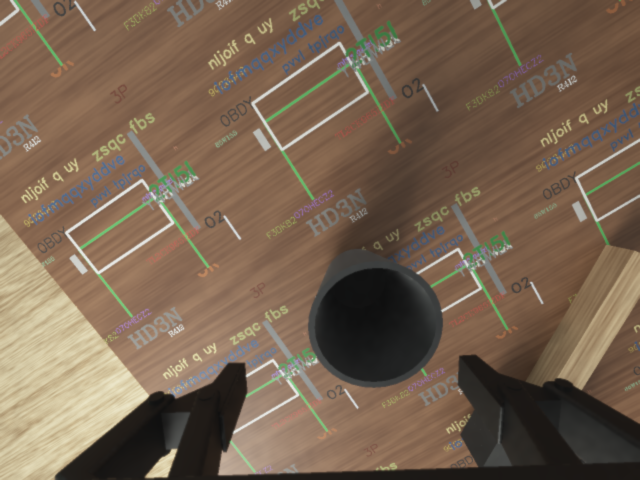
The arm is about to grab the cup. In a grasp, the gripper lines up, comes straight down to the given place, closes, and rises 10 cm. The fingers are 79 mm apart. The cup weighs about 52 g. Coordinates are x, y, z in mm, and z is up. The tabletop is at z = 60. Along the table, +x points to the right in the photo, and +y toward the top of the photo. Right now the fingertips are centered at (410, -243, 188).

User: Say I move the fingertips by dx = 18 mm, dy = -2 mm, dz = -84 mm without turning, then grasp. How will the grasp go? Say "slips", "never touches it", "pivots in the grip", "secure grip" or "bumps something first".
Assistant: secure grip

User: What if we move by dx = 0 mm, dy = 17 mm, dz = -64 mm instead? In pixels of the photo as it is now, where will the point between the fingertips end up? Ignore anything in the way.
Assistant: (340, 278)

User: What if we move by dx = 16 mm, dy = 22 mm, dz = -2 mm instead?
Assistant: (395, 314)

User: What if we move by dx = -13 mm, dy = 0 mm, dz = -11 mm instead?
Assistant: (318, 357)

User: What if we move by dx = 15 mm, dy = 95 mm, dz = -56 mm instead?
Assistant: (375, 132)
